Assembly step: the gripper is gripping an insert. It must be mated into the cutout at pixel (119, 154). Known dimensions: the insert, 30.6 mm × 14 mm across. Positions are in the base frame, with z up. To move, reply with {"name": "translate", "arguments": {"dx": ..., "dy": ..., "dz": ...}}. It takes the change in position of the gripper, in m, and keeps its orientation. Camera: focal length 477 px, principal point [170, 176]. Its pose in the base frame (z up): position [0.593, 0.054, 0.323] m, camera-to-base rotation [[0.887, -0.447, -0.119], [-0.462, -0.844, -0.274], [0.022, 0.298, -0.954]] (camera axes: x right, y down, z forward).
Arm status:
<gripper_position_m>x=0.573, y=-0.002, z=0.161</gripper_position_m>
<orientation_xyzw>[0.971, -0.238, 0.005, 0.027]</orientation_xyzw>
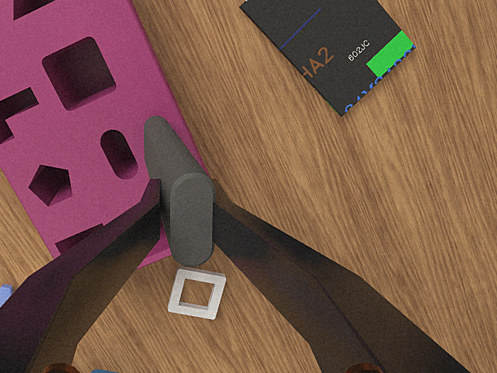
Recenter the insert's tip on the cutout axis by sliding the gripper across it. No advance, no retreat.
{"name": "translate", "arguments": {"dx": -0.023, "dy": 0.002, "dz": 0.000}}
